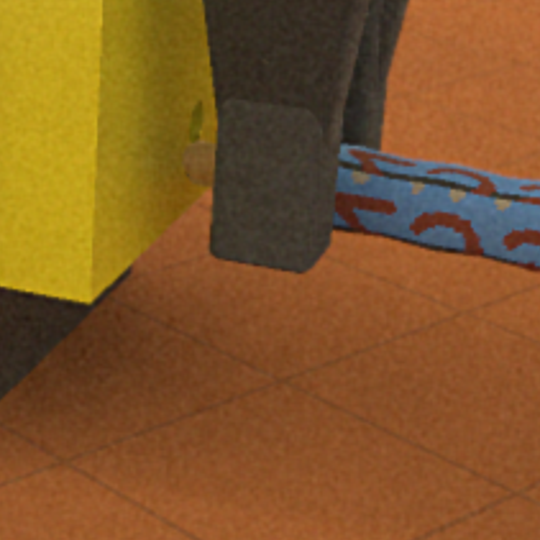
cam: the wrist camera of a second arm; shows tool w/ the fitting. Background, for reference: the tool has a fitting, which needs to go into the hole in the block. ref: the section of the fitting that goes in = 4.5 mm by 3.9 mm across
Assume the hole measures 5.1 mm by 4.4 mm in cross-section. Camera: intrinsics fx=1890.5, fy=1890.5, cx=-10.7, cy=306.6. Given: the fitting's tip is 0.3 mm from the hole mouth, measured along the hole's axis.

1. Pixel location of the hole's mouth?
(196, 123)

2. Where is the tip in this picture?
(187, 157)

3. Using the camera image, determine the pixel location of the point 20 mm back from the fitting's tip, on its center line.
(373, 193)

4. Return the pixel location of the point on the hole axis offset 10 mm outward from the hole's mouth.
(289, 137)

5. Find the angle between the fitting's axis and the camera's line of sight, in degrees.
68

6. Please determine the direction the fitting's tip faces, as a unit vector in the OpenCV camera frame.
[-0.87, -0.21, 0.45]

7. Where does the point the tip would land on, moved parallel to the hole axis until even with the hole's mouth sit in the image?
(185, 157)

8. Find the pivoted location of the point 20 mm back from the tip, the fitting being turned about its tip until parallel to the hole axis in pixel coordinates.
(379, 187)

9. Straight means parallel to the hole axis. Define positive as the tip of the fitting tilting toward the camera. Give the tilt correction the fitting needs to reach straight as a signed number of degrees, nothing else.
5

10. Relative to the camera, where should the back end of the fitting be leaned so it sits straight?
Away from the camera

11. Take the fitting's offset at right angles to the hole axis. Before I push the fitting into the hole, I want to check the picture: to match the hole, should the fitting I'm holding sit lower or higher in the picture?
higher

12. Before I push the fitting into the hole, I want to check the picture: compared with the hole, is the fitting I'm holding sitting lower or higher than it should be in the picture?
lower

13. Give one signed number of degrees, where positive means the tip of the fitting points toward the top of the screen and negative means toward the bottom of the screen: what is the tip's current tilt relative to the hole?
2

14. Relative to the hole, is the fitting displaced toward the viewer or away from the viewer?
Toward the viewer

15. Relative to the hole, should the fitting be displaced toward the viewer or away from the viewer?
Away from the viewer

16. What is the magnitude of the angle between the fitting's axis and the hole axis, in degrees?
5
